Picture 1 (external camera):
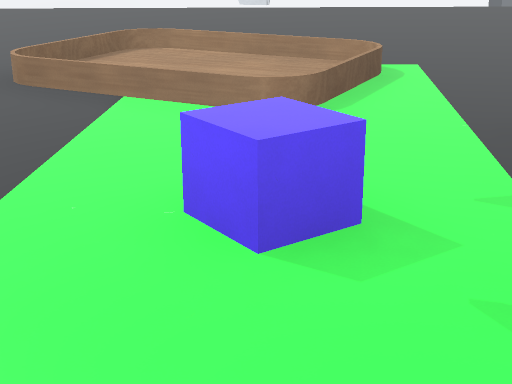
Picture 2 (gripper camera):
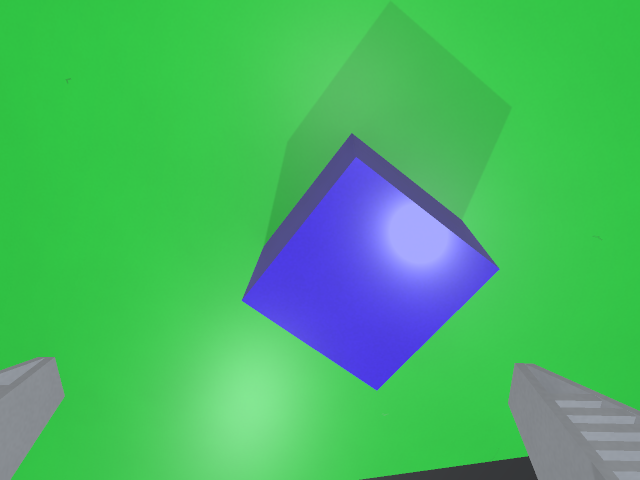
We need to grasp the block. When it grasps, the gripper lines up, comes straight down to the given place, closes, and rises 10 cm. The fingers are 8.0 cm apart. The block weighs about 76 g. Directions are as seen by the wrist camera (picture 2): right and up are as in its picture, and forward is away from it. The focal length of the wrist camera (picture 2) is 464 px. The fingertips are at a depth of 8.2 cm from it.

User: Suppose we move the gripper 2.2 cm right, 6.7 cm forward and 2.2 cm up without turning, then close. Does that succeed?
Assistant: Yes

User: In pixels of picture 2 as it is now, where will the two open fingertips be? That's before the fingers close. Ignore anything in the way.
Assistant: (243, 247) and (492, 247)

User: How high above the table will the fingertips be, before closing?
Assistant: 0.7 cm

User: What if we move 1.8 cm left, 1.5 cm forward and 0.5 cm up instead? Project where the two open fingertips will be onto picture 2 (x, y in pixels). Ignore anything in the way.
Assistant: (16, 331) and (395, 335)

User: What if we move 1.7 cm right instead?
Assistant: (155, 376) and (610, 383)

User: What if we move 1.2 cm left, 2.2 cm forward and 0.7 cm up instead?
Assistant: (58, 319) and (414, 322)
